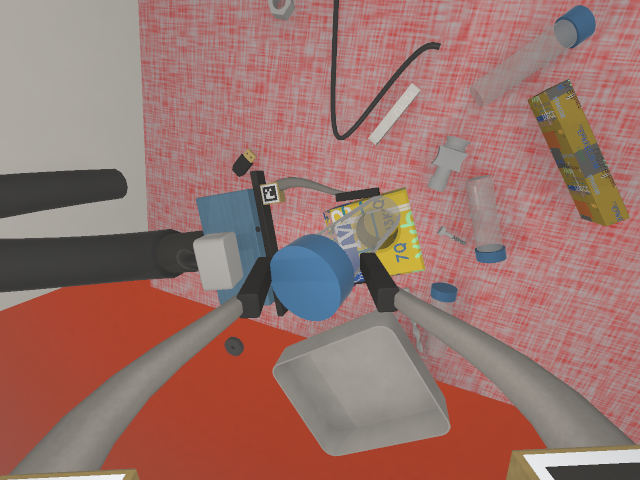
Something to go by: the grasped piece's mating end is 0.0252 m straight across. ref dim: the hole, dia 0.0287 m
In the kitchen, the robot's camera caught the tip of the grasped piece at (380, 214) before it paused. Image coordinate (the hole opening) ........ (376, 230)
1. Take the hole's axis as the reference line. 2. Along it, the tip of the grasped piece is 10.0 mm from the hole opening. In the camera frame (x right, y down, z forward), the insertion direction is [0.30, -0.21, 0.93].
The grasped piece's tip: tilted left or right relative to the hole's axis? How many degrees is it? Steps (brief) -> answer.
Tip at (380, 214)
50 mm back along its center line: (350, 241)
If it were straight, that would be at (372, 228)
The difference has a component of 21.7 px left
At about 2.07 px/mm, that's 21.7 / 2.07 = 10.5 mm
Its tail end leans asin(10.5 / 50) = 12° that way, so its tip points right
Final answer: right, 12 deg

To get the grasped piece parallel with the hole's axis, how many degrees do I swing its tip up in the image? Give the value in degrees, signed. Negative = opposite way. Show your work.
Tip at (380, 214)
50 mm back along its center line: (350, 241)
If it were straight, that would be at (372, 228)
The difference has a component of 15.3 px down in the image
At about 2.02 px/mm, that's 15.3 / 2.02 = 7.6 mm
Its tail end leans asin(7.6 / 50) = 9° that way, so its tip points up in the image
Final answer: -9

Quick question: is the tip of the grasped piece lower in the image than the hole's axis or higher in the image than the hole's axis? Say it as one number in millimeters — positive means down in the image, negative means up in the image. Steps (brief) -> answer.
Tip at (380, 214), hole at (376, 230)
Gap along the axis ≈ 10.0 mm
Pushed straight in, it lands at (382, 212)
Its miss has a component of 17.9 px up in the image
Scale that way ≈ 1.44 px/mm
Offset = 17.9 / 1.44 = 12.4 mm
Final answer: -12.4
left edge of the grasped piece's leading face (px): (364, 213)
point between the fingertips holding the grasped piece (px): (316, 263)
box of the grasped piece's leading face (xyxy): [364, 197, 398, 231]
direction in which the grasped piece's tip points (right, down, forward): [0.49, -0.33, 0.81]
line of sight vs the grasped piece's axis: 23 deg
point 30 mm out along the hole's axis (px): (371, 239)
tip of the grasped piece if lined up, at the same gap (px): (374, 233)
